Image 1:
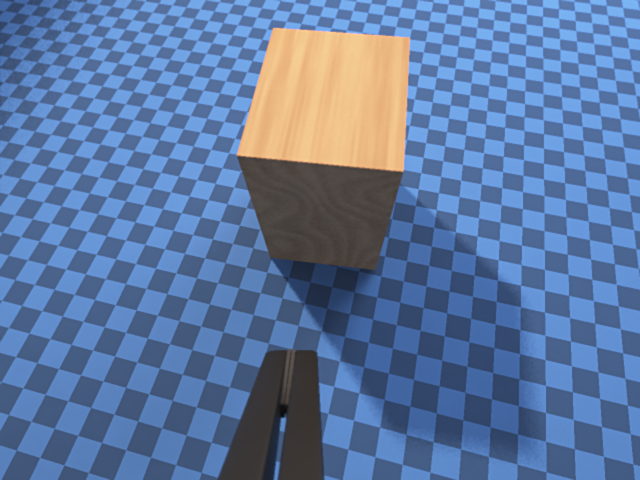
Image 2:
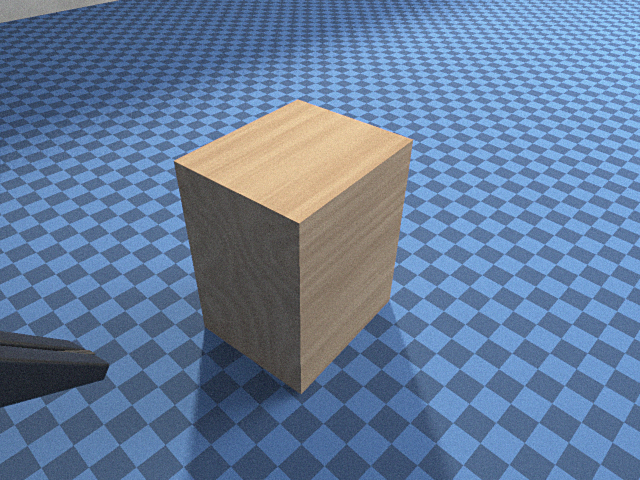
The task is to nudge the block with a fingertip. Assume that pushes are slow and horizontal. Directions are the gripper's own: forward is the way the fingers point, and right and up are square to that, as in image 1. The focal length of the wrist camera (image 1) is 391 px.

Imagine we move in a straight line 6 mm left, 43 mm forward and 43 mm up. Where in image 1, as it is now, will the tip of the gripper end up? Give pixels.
[277, 179]

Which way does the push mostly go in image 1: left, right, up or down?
up

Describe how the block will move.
It slides, and turns clockwise by about 10° (seen from above).

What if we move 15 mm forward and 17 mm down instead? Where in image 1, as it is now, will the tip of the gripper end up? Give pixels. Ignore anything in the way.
[297, 373]

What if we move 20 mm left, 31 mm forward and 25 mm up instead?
[238, 239]
